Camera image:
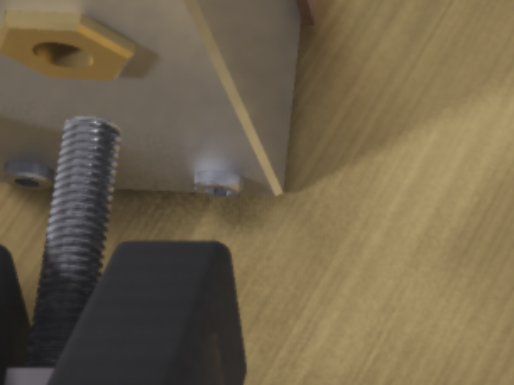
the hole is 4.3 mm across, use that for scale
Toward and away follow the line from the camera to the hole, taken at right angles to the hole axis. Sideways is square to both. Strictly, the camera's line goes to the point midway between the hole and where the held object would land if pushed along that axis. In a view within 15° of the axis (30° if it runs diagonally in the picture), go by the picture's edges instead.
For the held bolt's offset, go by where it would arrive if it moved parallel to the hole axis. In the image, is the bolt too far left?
No

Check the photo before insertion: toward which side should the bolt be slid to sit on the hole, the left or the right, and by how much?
The left, 2.9 mm

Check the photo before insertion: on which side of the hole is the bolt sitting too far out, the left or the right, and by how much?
The right, 2.9 mm

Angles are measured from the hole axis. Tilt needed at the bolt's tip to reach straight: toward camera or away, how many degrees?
Toward, 6.5°

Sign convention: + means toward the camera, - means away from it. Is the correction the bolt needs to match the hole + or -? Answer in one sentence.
The correction is -.

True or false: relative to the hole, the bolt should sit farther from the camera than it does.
True
